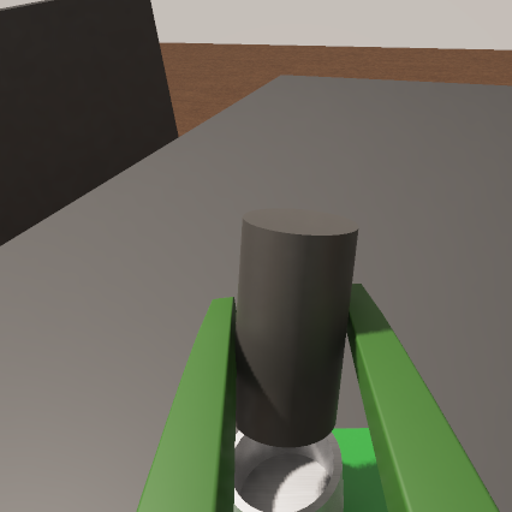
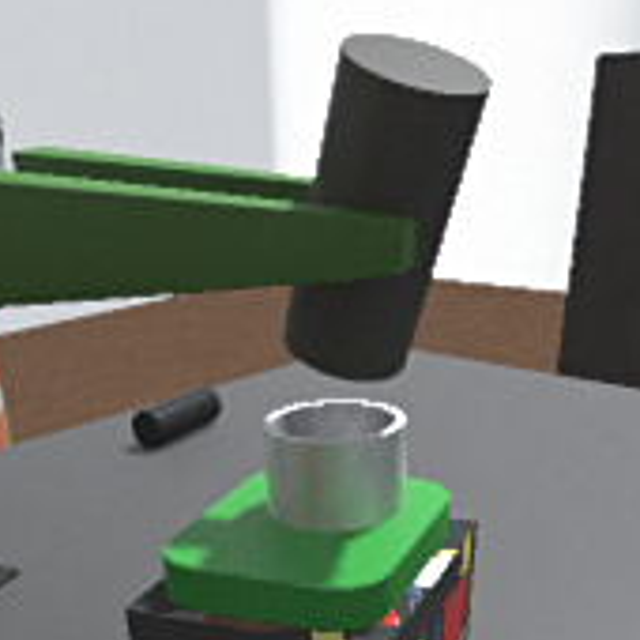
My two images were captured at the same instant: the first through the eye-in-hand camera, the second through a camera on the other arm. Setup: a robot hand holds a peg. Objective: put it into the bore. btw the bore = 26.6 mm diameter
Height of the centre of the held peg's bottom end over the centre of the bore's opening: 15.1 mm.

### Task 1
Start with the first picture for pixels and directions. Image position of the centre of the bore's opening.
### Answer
(282, 461)

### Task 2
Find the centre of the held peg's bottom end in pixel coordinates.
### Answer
(283, 412)

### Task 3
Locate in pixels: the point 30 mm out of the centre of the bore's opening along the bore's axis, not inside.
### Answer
(270, 380)

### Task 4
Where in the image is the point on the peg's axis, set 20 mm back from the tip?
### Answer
(290, 337)

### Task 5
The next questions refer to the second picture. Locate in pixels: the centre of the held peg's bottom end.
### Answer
(344, 346)

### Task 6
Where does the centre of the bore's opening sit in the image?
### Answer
(334, 420)

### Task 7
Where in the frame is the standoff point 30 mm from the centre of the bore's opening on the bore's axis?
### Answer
(332, 262)

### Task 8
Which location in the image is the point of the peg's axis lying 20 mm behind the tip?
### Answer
(370, 243)

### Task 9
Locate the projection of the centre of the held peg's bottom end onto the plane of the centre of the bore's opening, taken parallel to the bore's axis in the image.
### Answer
(344, 423)

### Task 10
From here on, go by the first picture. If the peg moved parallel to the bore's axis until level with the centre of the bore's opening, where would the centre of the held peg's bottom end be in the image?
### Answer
(288, 450)

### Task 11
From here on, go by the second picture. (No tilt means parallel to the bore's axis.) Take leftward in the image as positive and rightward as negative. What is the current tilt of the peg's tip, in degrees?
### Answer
14°

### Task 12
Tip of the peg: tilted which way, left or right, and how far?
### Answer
14° to the left

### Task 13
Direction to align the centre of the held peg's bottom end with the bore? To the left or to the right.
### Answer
Left

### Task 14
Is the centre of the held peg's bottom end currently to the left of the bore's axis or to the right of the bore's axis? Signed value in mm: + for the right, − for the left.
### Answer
2

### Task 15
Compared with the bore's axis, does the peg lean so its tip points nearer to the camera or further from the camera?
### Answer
Further

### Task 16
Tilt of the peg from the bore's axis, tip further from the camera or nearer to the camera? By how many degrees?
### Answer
15° further

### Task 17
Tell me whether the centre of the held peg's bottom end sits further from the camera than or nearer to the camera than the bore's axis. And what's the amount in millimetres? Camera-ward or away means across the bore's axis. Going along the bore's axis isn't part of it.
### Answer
3 mm nearer

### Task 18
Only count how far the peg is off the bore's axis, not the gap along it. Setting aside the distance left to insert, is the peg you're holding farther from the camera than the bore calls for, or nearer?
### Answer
Nearer
